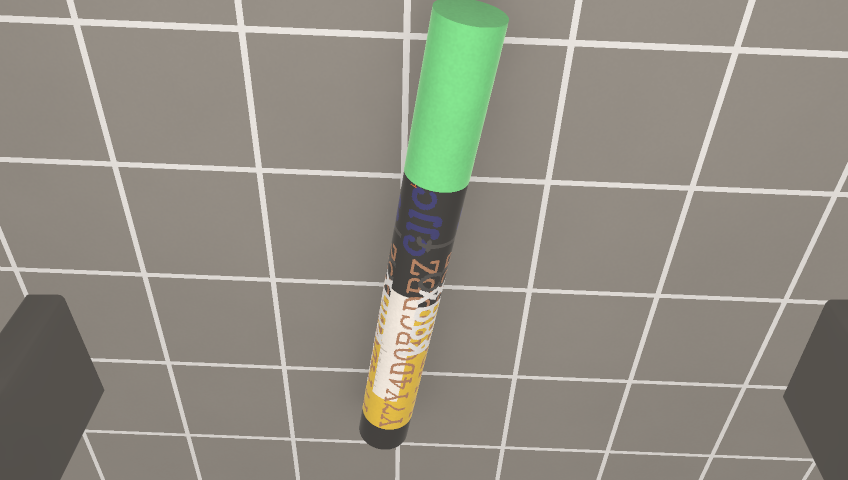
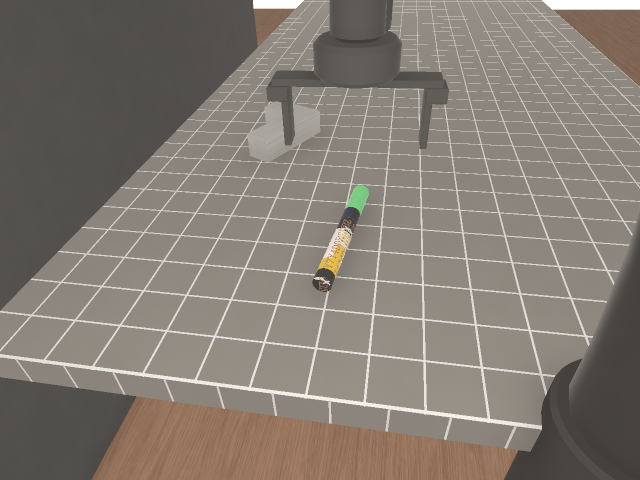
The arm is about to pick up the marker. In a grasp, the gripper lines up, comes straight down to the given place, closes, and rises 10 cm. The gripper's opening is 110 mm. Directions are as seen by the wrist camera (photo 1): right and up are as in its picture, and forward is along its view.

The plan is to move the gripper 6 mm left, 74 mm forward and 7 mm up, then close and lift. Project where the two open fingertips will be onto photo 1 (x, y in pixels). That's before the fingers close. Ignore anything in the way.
[201, 276] and [623, 278]

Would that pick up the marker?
No.

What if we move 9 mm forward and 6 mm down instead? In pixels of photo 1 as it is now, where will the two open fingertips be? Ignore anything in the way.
[113, 374] and [771, 380]

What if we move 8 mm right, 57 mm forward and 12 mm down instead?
[236, 357] and [705, 361]

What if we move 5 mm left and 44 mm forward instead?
[158, 316] and [666, 319]

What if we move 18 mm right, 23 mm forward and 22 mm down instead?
[239, 443] and [832, 450]

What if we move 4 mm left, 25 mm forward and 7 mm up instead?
[127, 288] and [706, 291]

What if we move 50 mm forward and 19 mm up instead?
[193, 230] and [680, 232]
